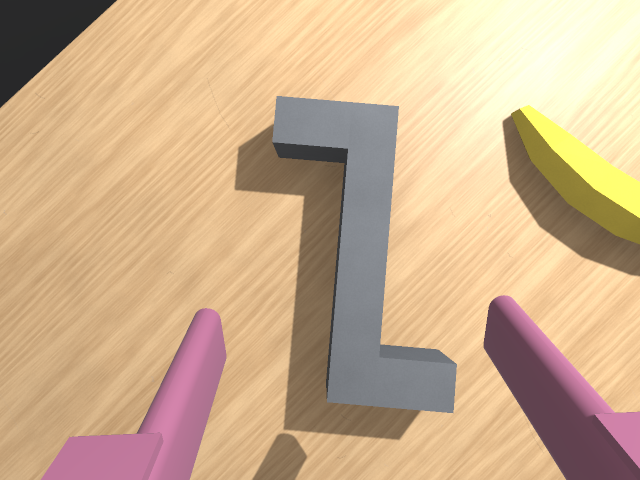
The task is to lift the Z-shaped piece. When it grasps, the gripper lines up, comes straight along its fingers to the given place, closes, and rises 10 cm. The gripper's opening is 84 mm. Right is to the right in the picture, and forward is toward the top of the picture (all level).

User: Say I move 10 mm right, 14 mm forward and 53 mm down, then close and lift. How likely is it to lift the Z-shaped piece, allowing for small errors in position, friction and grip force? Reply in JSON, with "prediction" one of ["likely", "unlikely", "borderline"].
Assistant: {"prediction": "unlikely"}
